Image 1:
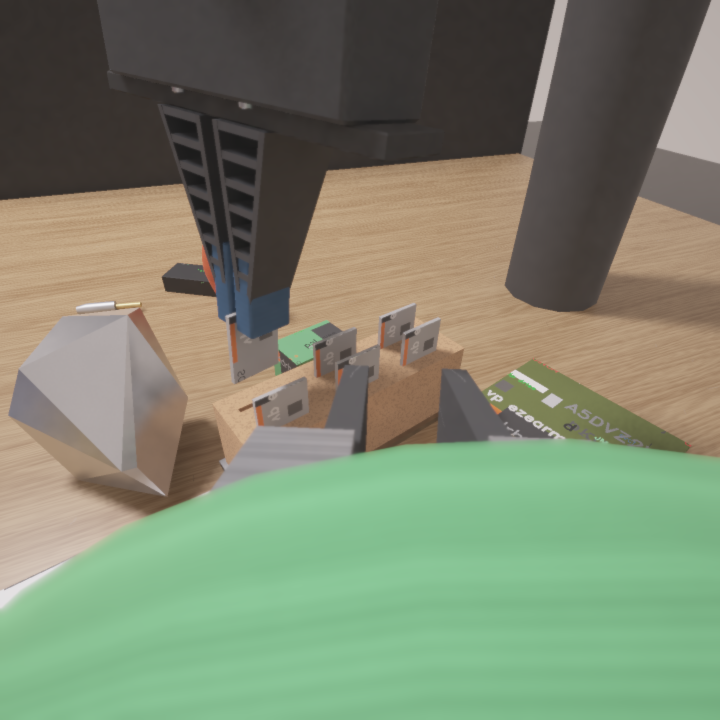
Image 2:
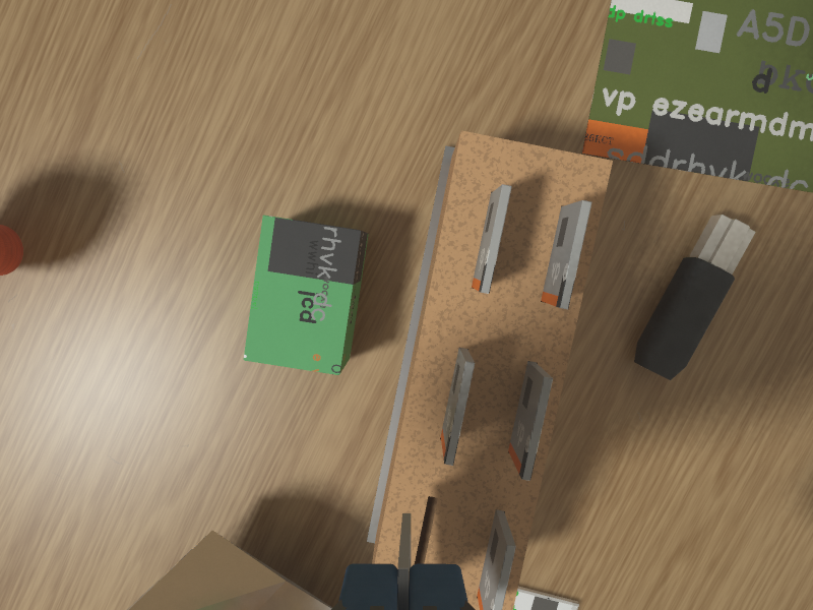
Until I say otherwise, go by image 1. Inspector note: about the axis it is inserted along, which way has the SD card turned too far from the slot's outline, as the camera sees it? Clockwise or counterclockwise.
counterclockwise
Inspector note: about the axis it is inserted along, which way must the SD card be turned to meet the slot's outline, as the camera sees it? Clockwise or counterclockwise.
clockwise
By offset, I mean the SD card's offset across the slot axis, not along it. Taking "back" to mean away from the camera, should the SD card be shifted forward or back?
forward
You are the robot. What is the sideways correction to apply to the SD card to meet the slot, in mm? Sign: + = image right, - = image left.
+1.7 mm
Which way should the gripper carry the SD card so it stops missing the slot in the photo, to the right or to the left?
It should carry it to the right.
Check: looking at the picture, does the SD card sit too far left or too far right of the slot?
Too far left
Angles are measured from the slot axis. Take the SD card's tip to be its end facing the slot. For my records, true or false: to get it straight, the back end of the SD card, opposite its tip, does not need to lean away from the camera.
True
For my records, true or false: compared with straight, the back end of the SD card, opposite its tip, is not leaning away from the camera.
False
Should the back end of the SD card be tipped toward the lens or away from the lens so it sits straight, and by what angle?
Toward the lens, 3.3°
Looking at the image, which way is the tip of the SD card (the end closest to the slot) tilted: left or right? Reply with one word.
left
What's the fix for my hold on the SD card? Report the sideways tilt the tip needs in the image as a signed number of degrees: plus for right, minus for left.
4.2°
